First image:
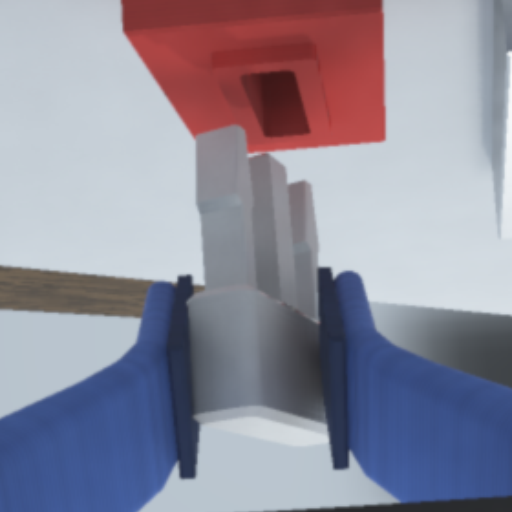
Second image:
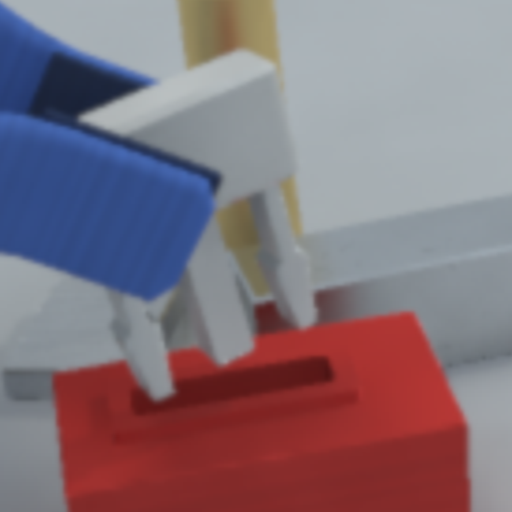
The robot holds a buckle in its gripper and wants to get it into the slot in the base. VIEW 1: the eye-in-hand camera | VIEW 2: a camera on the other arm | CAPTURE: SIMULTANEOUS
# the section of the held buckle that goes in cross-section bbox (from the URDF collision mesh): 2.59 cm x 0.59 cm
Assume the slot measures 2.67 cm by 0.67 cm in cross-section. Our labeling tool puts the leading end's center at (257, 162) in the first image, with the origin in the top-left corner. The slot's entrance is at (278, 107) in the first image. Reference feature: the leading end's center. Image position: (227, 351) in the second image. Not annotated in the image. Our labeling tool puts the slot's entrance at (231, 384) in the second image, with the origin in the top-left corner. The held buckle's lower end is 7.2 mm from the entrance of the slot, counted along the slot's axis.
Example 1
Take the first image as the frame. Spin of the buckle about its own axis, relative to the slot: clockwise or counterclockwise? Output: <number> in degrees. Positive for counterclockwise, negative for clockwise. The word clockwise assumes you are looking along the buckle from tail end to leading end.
18
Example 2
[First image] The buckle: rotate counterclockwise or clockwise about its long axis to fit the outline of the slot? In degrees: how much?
clockwise, 18°
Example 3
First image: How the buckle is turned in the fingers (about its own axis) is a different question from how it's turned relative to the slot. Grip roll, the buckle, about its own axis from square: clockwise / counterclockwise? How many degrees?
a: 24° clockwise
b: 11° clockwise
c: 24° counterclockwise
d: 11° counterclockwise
c
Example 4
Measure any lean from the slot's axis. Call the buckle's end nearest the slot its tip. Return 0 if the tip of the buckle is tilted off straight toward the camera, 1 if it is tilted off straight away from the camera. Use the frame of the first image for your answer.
1
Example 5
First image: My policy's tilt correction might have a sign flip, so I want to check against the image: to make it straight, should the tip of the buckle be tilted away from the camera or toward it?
The tip should be tilted toward the camera.
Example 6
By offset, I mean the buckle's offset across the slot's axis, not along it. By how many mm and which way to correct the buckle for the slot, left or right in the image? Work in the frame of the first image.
3.2 mm right
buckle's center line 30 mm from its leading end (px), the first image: (274, 385)
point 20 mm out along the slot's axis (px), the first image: (287, 256)
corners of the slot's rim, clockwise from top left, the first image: (237, 74), (293, 69), (311, 134), (265, 138)
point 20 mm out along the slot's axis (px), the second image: (213, 252)
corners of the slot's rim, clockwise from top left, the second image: (128, 388), (326, 354), (337, 380), (133, 417)
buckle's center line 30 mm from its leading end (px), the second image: (163, 143)
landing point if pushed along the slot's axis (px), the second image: (234, 398)
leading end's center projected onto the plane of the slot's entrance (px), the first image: (253, 109)
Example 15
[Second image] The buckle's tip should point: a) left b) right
a
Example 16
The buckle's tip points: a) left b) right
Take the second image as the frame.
b
